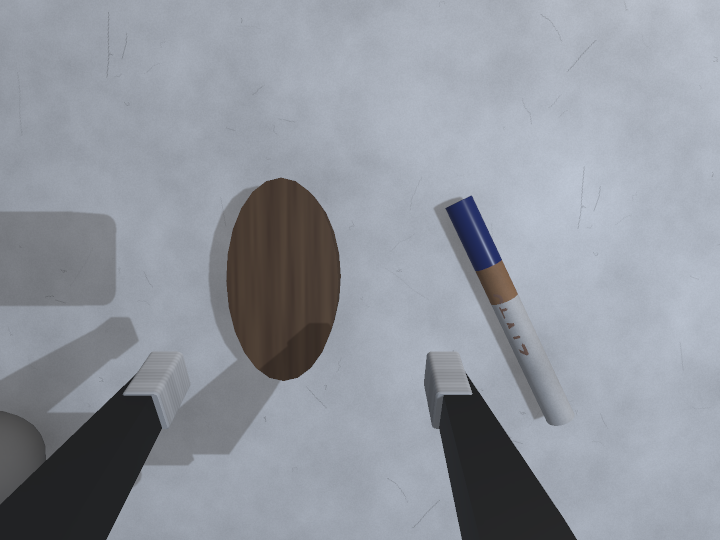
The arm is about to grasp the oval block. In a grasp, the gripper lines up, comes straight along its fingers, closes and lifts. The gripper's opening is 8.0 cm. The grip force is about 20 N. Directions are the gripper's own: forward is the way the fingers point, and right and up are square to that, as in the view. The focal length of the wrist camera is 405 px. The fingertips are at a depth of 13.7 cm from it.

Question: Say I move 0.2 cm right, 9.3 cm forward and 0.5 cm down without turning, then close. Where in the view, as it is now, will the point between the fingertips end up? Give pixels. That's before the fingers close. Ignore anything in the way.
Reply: (329, 257)

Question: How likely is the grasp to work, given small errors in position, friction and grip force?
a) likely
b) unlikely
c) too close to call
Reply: b

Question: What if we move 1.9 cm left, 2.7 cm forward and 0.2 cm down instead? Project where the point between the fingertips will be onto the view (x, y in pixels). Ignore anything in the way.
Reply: (267, 325)

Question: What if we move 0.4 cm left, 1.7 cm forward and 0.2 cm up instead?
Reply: (299, 332)

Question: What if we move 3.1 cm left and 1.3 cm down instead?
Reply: (220, 396)

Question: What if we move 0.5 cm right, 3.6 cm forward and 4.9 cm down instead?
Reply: (331, 394)

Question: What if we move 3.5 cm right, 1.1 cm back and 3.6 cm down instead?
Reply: (407, 467)

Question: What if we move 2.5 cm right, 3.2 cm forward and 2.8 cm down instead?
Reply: (376, 366)

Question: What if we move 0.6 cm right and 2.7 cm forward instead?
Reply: (329, 320)
